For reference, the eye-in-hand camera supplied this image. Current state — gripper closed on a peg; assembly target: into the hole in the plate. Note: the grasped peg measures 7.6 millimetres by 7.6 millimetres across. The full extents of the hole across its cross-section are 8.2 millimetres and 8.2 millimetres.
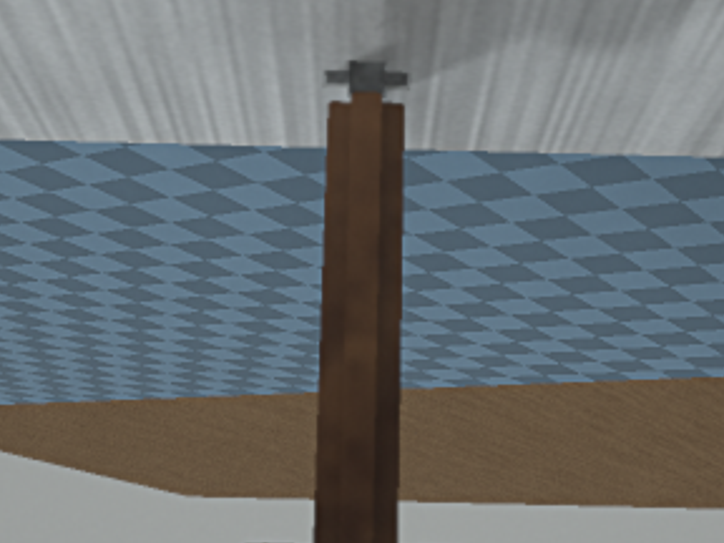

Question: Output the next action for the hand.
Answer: It's lined up and straight, so push it straight in.
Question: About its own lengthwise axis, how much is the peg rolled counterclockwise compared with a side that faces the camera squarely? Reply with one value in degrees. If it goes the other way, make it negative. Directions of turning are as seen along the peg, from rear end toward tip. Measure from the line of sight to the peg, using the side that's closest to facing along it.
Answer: 0
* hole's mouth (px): (366, 80)
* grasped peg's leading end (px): (366, 106)
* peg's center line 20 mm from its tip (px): (361, 299)
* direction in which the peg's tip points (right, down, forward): [0.02, -0.95, 0.30]
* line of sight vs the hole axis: 65°
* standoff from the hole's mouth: 2.8 mm
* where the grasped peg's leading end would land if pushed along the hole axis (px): (366, 80)
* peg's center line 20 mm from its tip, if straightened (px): (361, 299)
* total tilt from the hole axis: 0°
